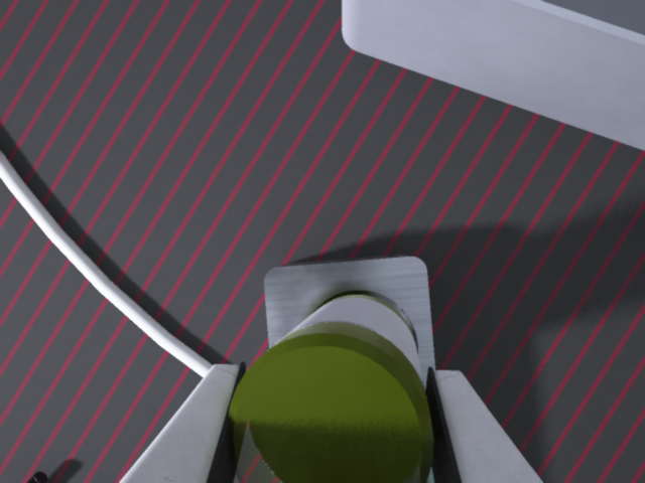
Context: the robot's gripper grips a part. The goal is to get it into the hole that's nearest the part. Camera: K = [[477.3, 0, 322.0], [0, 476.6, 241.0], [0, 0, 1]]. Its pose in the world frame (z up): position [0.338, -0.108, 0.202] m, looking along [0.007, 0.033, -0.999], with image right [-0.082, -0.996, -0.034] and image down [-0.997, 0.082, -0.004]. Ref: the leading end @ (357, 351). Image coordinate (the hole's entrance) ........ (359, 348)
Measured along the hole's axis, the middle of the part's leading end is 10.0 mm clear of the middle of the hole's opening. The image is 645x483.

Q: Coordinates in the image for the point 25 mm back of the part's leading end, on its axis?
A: (350, 370)
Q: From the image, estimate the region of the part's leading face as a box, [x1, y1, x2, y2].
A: [307, 300, 409, 402]
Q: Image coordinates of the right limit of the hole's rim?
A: (418, 348)
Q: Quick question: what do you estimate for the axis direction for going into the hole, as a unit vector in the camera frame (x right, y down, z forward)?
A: [0.03, 0.00, 1.00]
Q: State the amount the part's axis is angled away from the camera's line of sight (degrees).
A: 13
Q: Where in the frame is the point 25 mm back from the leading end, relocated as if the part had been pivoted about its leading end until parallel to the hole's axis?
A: (361, 371)
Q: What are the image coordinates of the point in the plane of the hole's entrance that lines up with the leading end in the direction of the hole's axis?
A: (356, 344)
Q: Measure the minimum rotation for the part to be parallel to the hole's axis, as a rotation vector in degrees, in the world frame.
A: [7, -1, 0]
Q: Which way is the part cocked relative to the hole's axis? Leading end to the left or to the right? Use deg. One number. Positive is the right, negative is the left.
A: 7
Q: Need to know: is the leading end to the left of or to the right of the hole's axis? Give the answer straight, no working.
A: left
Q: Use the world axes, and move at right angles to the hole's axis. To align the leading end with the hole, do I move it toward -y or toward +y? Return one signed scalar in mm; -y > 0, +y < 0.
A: 1
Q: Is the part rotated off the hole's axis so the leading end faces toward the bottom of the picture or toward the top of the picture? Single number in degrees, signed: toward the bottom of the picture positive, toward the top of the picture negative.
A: 0
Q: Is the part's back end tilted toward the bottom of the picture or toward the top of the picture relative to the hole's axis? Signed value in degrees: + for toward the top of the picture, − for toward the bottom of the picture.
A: 0
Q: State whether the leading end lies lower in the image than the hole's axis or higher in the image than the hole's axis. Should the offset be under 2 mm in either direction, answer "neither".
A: neither
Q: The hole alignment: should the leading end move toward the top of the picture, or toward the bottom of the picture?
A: down
